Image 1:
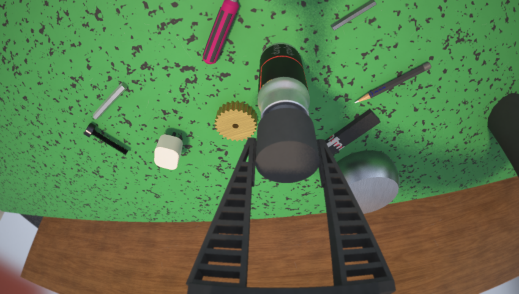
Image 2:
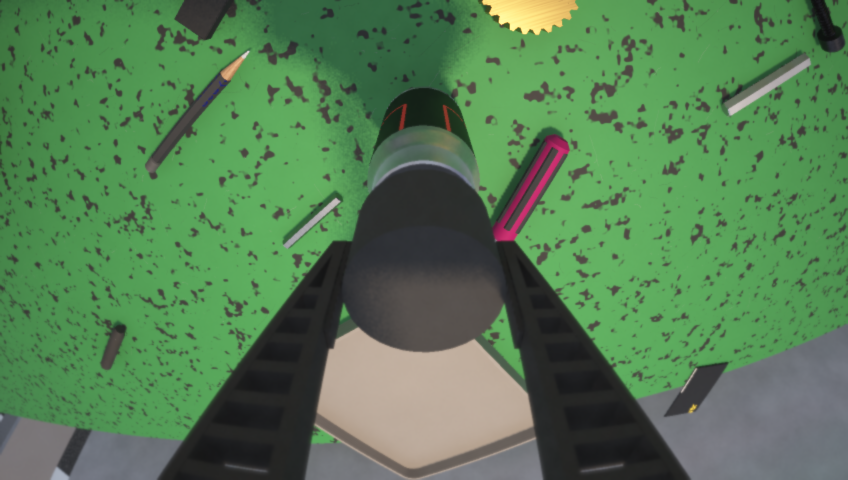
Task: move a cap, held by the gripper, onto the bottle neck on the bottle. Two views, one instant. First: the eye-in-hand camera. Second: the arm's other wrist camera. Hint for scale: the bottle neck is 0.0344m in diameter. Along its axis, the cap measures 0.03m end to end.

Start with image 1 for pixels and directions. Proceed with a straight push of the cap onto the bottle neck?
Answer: Yes. It's lined up and straight, so guide it straight on.
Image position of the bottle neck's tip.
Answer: [285, 120]
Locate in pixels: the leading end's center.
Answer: [285, 130]
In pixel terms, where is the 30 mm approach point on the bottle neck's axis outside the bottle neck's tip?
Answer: [287, 152]
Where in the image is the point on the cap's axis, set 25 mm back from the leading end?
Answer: [287, 158]
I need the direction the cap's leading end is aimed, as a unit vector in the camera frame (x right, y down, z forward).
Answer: [0.03, -0.72, 0.69]
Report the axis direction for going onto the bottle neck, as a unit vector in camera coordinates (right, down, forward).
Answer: [0.03, -0.72, 0.69]
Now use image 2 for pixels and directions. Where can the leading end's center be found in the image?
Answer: [423, 229]
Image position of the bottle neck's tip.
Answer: [423, 213]
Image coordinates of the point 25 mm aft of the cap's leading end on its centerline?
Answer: [424, 284]
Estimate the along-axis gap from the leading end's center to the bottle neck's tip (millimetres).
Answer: 9.8 mm
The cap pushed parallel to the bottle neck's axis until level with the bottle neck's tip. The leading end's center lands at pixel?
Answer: [423, 213]
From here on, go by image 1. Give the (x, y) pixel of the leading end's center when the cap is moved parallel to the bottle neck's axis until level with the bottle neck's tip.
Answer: [285, 120]
